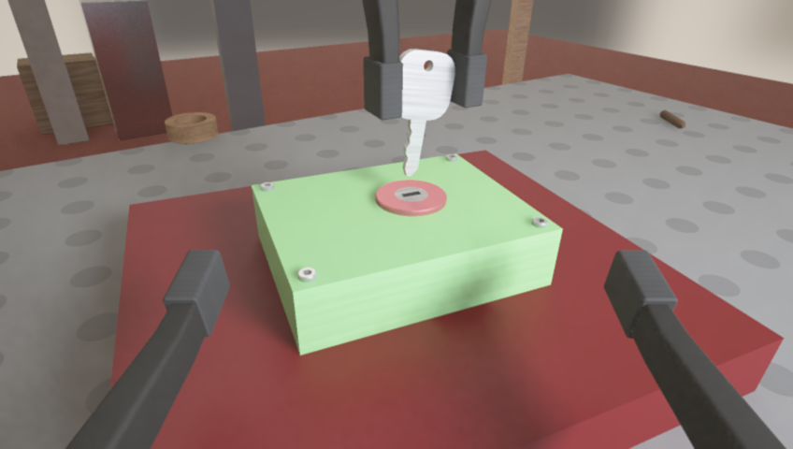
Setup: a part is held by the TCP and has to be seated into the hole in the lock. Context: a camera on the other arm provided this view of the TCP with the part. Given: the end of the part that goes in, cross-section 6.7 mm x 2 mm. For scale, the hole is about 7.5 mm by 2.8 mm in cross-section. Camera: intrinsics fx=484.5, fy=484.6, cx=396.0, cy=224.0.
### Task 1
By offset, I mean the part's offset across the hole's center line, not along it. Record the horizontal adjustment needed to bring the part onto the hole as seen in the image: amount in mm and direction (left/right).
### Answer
2 mm right
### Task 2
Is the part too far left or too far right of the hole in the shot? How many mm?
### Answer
Left, 2 mm
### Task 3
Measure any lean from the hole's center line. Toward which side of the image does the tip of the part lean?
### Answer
Left
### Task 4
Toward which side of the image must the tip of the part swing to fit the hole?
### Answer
Right
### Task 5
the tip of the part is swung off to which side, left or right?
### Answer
left
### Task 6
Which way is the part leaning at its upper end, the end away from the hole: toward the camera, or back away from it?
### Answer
Back away from it
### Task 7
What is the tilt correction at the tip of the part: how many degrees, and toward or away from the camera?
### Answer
6° away from the camera
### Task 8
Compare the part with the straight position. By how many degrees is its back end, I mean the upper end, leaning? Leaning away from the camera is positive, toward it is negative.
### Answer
+6°
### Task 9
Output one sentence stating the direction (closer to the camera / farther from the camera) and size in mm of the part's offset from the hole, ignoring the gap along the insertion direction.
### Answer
The part is 3 mm farther from the camera.
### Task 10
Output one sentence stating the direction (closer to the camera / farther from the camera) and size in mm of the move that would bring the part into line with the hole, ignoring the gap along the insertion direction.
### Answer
Move it 3 mm closer to the camera.
